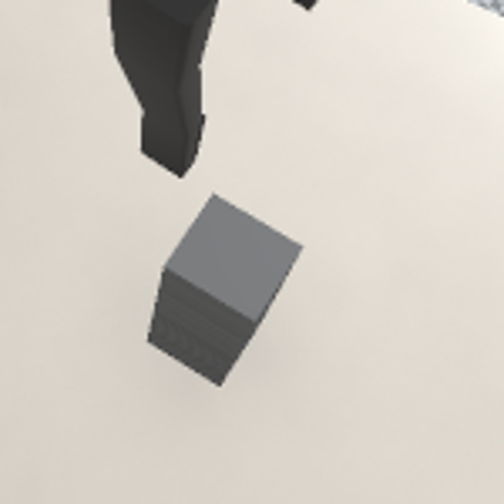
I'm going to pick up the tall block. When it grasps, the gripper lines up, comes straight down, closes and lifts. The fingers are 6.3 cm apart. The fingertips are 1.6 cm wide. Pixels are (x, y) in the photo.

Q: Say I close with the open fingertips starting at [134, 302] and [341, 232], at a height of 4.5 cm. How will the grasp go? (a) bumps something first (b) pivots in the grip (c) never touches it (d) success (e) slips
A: d
